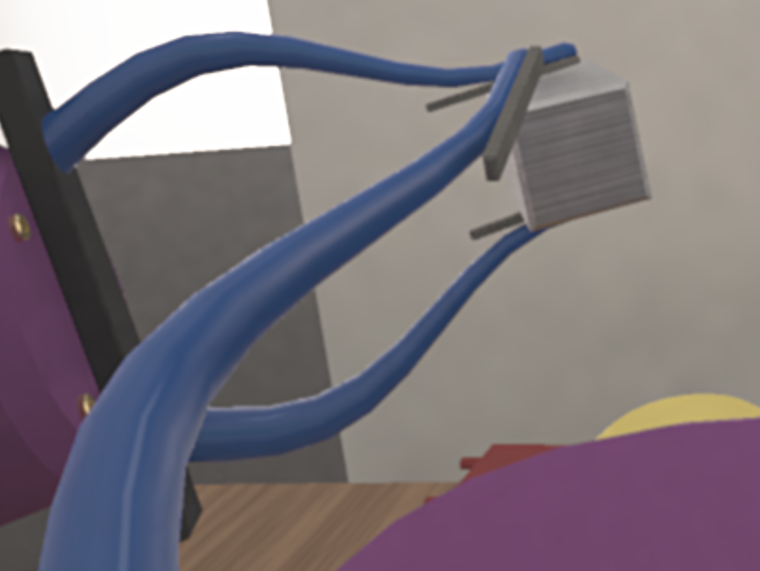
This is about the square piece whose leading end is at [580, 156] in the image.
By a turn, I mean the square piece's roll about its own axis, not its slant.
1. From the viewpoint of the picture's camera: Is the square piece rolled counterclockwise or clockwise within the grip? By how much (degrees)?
Clockwise, 5°

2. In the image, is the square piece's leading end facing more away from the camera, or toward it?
Toward

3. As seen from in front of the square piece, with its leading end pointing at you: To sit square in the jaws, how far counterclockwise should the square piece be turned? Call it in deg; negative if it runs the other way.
5

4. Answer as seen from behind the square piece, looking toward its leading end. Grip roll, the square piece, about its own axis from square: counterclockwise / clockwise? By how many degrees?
Counterclockwise, 5°
